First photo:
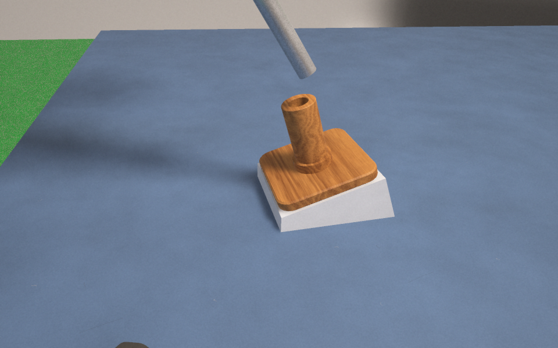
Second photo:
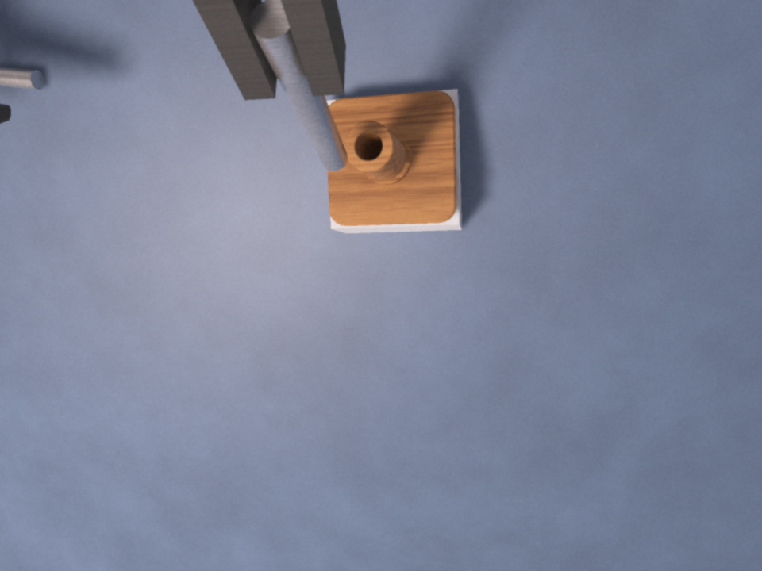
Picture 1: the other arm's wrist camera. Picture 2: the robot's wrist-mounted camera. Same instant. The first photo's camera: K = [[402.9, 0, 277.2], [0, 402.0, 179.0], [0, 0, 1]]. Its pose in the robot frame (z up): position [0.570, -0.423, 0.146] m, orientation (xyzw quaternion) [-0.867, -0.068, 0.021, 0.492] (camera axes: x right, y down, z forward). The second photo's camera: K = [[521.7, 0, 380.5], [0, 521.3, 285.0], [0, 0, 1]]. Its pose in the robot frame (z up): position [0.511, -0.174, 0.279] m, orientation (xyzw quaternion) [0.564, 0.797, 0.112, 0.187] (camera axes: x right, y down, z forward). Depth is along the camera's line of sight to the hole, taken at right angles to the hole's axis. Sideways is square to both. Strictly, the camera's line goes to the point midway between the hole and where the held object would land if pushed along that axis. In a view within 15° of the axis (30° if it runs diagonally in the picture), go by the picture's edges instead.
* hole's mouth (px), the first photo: [298, 101]
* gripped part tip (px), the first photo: [307, 73]
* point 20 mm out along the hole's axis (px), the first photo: [289, 68]
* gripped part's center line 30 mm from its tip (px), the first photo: [278, 21]
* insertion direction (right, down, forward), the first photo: [0.25, 0.79, 0.56]
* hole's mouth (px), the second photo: [368, 146]
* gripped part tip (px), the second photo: [334, 158]
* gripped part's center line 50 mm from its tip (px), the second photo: [302, 86]
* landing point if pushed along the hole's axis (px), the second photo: [346, 164]
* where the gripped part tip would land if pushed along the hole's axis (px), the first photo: [314, 103]

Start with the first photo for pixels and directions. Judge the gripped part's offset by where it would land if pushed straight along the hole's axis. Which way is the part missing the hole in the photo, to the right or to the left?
It's missing it to the right.

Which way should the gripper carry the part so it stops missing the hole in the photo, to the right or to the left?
It should carry it to the left.

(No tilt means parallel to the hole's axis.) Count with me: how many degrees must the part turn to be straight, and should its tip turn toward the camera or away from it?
2 degrees, away from the camera.

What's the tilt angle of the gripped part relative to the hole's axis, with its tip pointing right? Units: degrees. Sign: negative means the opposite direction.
16

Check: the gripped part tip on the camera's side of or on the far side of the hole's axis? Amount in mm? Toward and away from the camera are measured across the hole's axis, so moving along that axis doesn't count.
camera's side, 7.8 mm

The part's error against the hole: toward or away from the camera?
Toward

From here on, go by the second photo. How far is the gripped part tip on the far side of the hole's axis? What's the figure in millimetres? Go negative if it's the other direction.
4.3

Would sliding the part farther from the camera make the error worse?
Yes
